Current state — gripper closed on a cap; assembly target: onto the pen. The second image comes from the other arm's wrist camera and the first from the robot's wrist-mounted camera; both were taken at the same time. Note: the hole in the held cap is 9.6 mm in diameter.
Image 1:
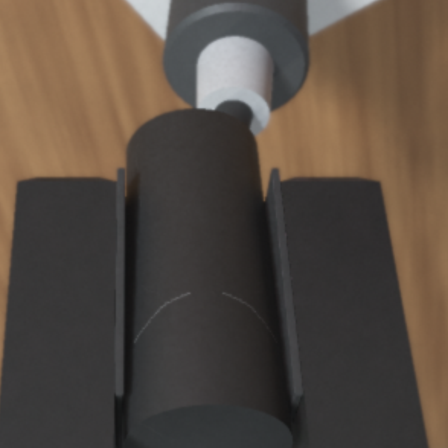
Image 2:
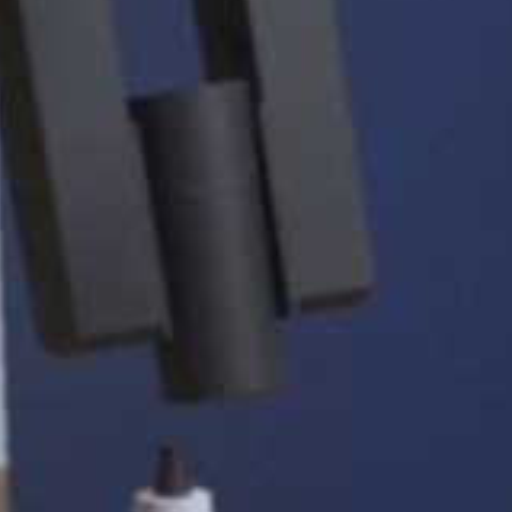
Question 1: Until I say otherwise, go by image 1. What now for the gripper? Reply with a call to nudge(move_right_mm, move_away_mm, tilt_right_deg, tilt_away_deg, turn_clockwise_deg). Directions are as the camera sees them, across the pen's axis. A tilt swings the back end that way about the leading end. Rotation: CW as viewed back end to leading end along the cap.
nudge(3.7, 4.1, -6, -4, 0)
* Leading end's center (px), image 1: [191, 152]
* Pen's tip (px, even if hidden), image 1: [231, 149]
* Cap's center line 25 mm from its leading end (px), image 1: [205, 401]
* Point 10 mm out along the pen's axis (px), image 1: [228, 224]
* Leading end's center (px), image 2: [221, 393]
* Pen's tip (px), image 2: [171, 442]
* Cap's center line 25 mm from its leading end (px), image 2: [186, 128]
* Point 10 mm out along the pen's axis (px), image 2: [169, 340]
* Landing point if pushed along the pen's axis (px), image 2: [222, 446]
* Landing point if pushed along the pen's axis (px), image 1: [194, 115]
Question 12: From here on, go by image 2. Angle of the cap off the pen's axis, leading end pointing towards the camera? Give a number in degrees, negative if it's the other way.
2.0
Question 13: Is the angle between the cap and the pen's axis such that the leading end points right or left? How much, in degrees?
Right, 7.0 degrees
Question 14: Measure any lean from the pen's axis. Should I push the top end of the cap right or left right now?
Right
